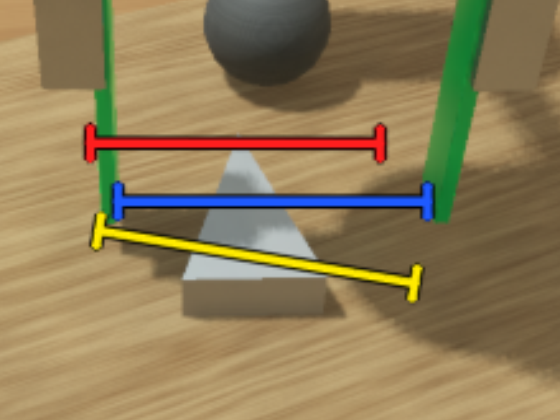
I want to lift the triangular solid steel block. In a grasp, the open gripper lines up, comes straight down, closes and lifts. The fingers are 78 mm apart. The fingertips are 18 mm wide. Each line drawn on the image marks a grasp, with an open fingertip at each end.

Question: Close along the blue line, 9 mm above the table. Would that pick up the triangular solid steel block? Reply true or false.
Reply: true
